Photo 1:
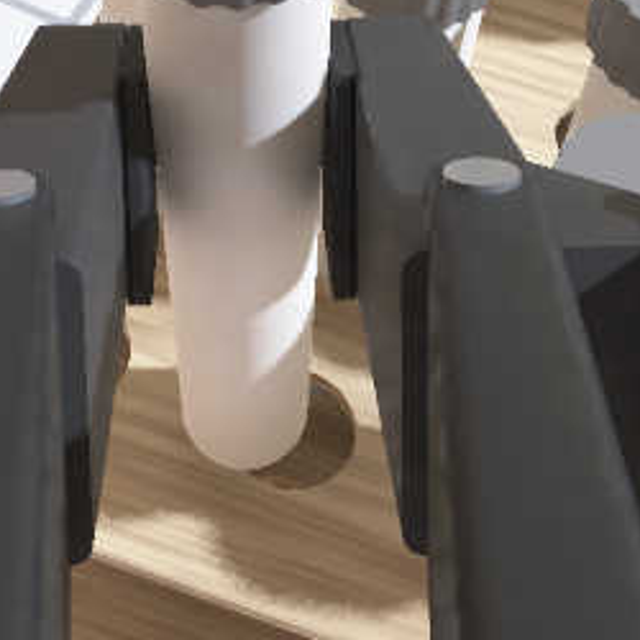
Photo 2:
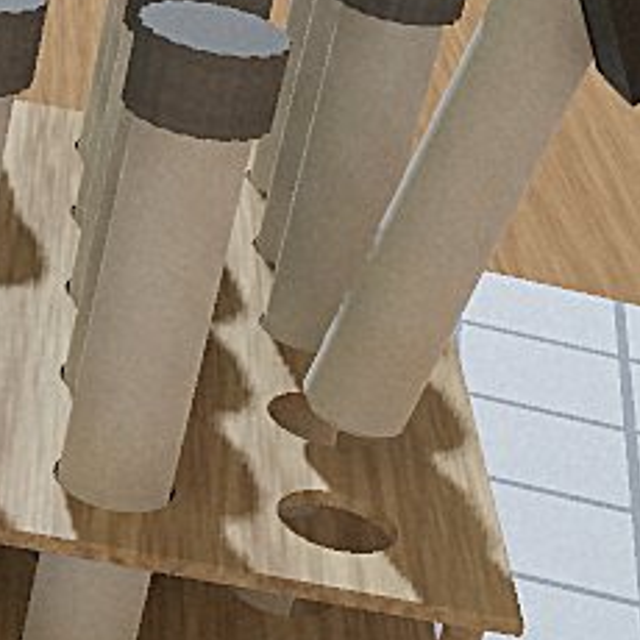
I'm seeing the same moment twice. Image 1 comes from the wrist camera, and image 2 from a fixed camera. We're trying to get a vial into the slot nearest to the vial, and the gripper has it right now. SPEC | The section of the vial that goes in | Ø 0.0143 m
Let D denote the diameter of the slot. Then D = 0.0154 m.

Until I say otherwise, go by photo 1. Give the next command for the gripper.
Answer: Swing the vial's top 3° to the right and 10° further from the camera, pivoting on its lower end. Move the vial 5.5 mm to the right and 1.3 mm further from the camera. Then slide it straight in.
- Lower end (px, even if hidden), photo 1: (245, 409)
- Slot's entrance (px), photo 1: (290, 426)
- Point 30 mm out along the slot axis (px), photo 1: (317, 280)
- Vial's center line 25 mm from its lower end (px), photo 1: (243, 322)
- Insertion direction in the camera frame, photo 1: [-0.08, 0.73, 0.68]
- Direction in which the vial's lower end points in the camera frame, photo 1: [0.00, 0.61, 0.79]
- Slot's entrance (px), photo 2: (323, 419)
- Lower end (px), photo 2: (350, 412)
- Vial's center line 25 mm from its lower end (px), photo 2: (430, 250)
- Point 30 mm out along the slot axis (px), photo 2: (377, 214)
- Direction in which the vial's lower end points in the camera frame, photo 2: [-0.33, 0.82, 0.47]
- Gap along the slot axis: 4.2 mm
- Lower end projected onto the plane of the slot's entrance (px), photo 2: (342, 439)
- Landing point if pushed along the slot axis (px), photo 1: (242, 428)
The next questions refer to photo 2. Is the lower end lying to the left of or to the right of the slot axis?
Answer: Right
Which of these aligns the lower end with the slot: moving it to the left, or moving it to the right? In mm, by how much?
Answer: 3.1 mm left
